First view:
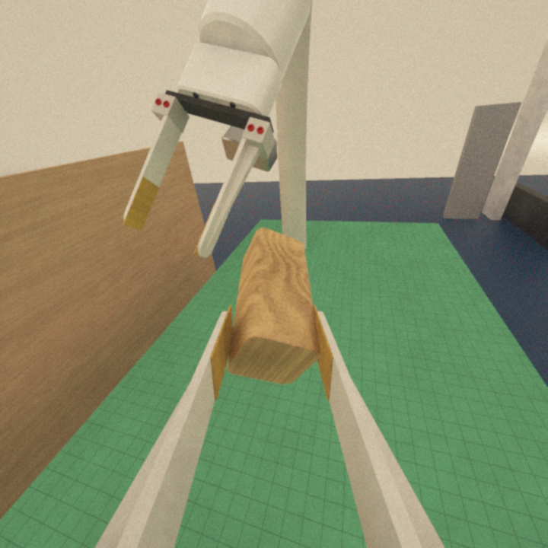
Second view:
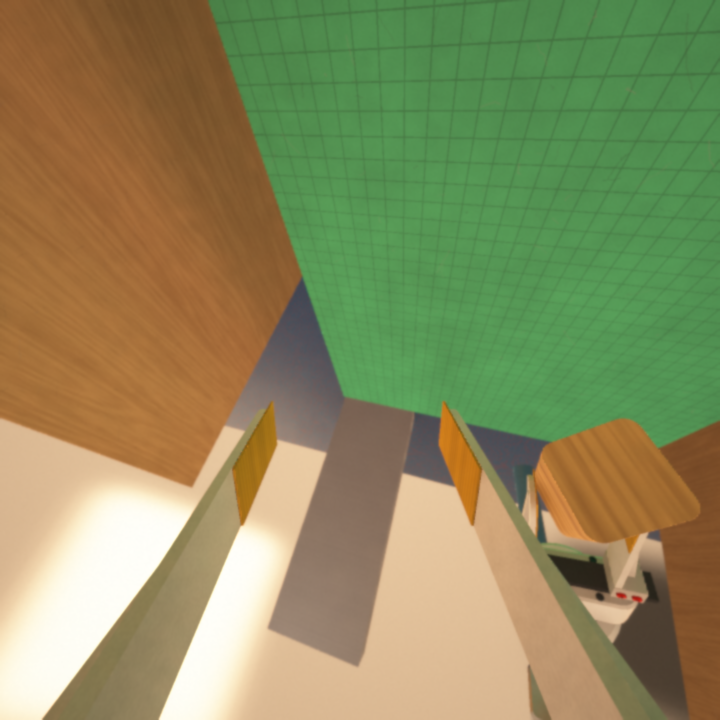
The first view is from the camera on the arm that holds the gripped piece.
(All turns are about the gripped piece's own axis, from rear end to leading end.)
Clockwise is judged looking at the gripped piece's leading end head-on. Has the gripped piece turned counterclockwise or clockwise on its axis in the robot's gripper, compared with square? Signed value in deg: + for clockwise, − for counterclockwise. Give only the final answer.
-24
